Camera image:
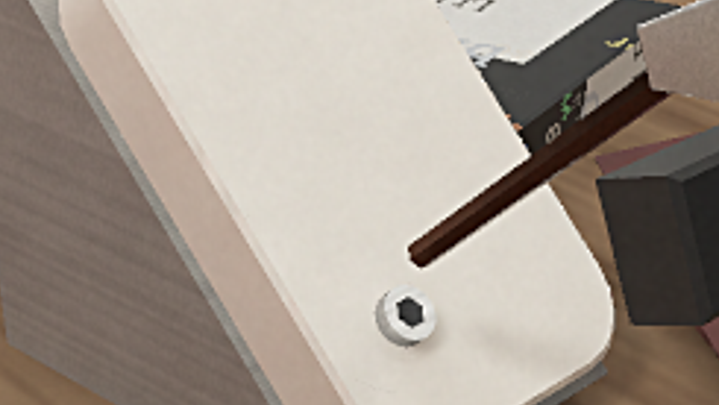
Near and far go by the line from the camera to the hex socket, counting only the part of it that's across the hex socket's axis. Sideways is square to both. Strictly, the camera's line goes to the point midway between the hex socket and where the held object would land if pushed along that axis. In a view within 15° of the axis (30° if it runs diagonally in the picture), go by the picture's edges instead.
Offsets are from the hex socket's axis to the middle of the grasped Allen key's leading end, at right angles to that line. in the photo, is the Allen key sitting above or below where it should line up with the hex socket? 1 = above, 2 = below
1
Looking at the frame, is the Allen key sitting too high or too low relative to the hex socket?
Too high
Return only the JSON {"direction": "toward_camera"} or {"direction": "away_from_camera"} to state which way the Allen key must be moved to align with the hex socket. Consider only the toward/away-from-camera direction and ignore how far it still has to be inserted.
{"direction": "away_from_camera"}
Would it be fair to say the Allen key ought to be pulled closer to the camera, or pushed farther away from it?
pushed
